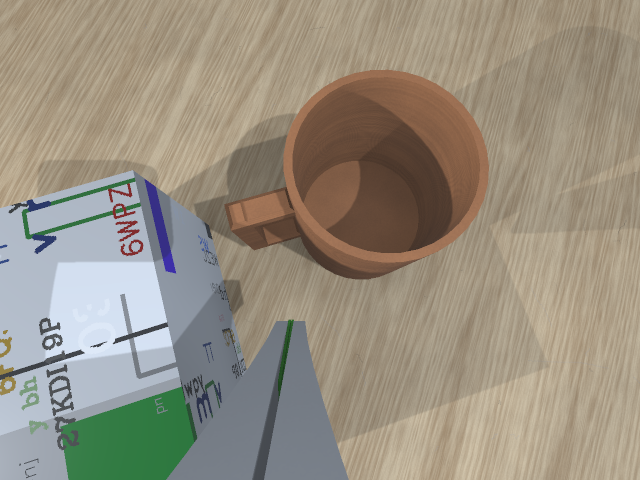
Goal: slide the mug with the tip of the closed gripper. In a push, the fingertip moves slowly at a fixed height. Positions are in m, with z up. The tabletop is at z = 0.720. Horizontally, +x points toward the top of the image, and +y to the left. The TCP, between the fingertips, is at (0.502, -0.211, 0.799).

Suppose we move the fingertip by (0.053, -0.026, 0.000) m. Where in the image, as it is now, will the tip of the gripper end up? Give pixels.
(356, 198)

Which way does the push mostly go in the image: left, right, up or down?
up

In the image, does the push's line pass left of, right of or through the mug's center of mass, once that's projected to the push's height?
Through it

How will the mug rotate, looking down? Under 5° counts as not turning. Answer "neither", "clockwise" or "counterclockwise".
neither

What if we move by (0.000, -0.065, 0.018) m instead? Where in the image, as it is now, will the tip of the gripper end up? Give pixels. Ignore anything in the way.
(487, 339)

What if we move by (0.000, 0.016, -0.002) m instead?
(250, 333)

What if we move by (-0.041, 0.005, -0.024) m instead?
(282, 430)

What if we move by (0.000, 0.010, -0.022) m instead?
(272, 329)
